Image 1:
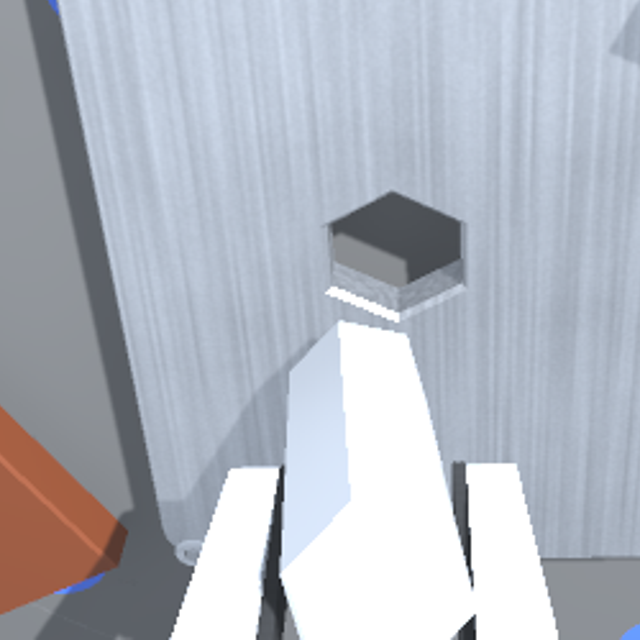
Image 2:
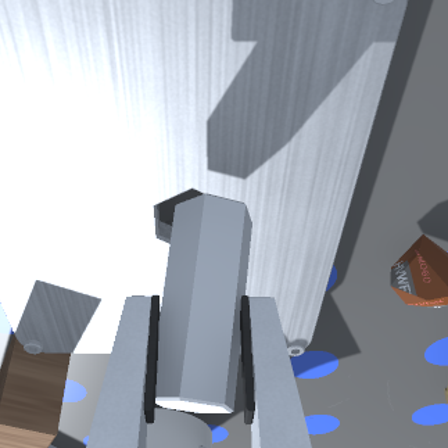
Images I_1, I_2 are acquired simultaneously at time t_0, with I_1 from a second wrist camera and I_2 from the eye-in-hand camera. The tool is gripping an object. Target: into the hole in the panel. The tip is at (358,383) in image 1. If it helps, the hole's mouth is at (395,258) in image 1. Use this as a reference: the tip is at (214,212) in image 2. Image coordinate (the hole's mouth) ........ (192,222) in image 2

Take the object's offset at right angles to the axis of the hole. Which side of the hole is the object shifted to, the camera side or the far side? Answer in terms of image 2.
The camera side, 13.6 mm.

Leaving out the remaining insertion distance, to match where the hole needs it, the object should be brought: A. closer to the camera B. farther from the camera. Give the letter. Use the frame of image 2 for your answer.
B

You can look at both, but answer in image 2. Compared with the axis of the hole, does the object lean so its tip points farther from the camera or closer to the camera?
closer

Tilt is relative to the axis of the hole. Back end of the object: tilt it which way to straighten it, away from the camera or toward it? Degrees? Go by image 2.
Toward the camera, 21°

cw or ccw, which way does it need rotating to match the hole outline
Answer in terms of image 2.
cw

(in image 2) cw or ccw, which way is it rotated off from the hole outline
ccw

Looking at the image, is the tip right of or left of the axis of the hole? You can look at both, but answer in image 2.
right

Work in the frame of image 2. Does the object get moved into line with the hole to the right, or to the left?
left

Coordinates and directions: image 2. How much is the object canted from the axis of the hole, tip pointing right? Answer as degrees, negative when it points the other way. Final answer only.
6

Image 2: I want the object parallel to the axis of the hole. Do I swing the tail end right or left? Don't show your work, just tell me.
right

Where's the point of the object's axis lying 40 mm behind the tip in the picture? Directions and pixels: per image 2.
(195,370)

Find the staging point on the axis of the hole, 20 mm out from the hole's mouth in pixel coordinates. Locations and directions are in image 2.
(191,276)

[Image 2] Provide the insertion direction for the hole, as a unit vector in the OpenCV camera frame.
[0.01, -0.81, 0.59]

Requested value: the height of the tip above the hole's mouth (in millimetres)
10.8 mm

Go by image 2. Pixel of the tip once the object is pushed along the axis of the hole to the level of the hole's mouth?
(214,183)

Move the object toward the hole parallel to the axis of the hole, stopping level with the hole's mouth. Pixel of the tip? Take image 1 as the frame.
(361,330)
